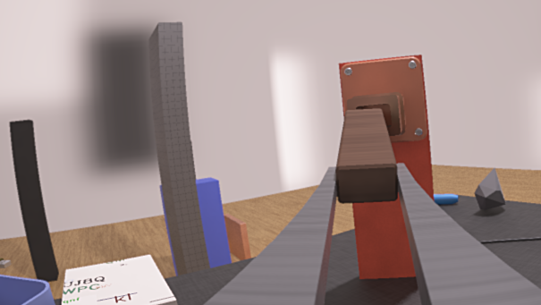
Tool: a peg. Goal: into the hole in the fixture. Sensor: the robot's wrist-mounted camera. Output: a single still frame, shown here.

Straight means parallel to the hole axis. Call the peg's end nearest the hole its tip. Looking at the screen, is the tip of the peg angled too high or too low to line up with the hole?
Too high

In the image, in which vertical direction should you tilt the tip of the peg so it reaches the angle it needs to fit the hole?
Down

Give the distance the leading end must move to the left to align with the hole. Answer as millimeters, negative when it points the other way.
-2.3

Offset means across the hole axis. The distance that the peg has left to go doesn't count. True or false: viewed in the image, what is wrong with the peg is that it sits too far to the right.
False

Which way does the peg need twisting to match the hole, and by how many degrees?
Counterclockwise, 3°

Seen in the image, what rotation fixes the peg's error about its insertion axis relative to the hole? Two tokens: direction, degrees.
anticlockwise 3

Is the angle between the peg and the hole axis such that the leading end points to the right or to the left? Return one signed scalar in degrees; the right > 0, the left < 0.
-8

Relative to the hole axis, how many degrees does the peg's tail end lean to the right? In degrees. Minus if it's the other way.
8

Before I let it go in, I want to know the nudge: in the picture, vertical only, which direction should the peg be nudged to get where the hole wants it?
Up

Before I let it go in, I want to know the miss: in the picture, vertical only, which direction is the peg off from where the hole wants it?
Down
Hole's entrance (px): (373, 116)
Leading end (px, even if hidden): (364, 121)
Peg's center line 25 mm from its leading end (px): (364, 135)
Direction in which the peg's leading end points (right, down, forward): [0.02, -0.24, 0.97]
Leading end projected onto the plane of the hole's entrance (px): (369, 119)
